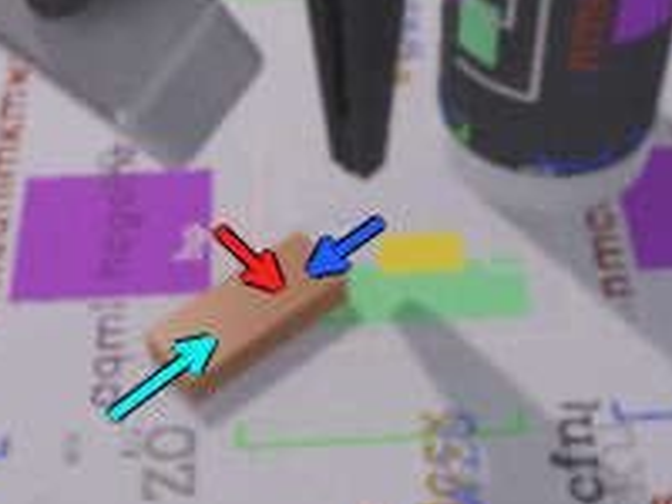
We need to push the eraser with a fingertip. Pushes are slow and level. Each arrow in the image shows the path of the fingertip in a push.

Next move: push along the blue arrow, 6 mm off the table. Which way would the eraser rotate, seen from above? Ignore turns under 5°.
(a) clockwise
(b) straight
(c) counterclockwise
b
